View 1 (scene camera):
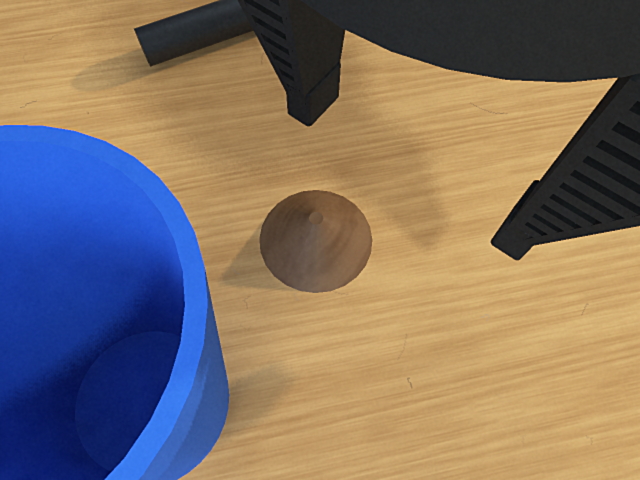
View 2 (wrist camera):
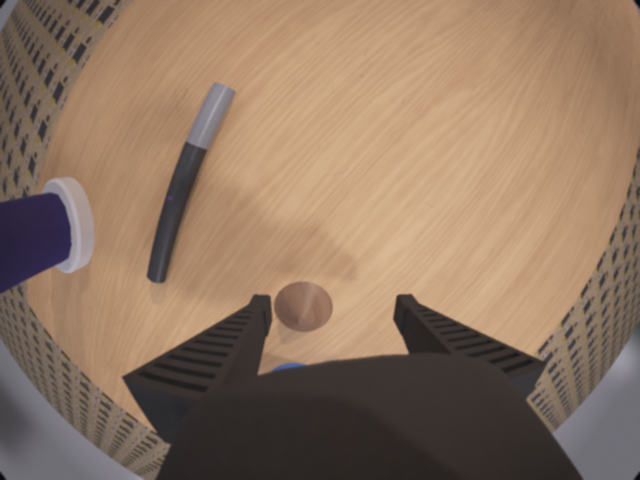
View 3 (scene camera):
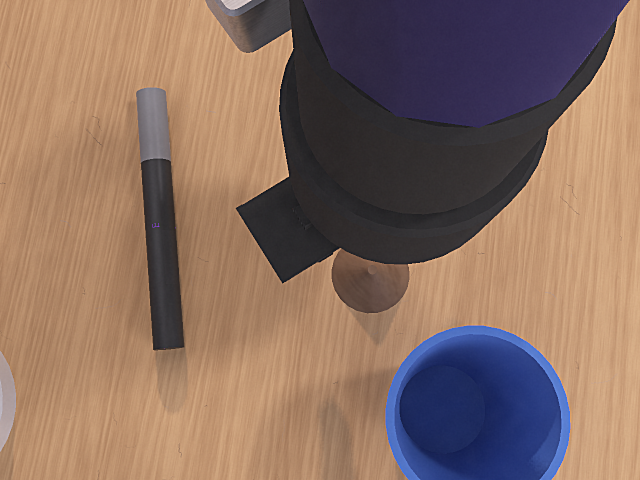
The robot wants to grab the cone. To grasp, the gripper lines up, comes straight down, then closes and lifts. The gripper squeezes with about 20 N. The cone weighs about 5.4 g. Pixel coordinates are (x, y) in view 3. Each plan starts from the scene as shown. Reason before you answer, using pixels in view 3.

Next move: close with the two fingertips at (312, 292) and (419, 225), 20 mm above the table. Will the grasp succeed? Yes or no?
Way in: clear.
Between the pads: nothing. They close 3 mm short of it.
Answer: No

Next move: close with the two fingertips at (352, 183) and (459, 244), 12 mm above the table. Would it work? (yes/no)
Way in: clear.
Between the pads: nothing. They close 21 mm to the side of it.
Answer: no
